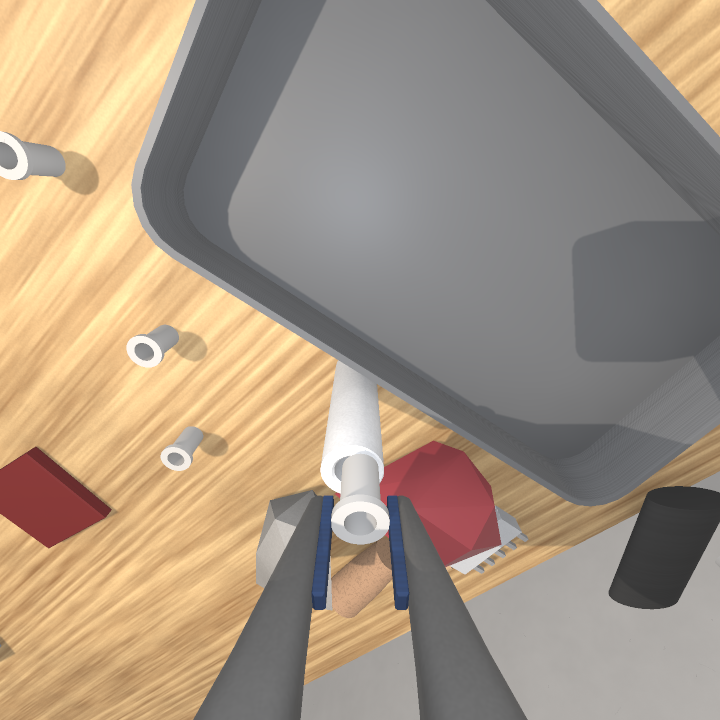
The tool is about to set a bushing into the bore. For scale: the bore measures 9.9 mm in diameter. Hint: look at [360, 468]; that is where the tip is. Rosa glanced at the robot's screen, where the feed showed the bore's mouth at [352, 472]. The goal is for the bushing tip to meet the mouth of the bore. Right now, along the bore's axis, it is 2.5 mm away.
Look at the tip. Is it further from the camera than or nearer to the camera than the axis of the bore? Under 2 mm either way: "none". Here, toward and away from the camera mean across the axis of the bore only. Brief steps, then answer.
Tip at [360, 468], bore at [352, 472]
Gap along the axis ≈ 2.5 mm
Pushed straight in, it lands at [360, 462]
Its miss has a component of 10.4 px nearer to the camera
Scale that way ≈ 2.95 px/mm
Offset = 10.4 / 2.95 = 3.5 mm
=> Nearer
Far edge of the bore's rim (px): [352, 486]
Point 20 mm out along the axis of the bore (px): [350, 534]
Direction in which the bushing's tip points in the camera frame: [0.00, -0.42, 0.91]
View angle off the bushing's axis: 40 degrees
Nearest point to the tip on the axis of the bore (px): [352, 478]
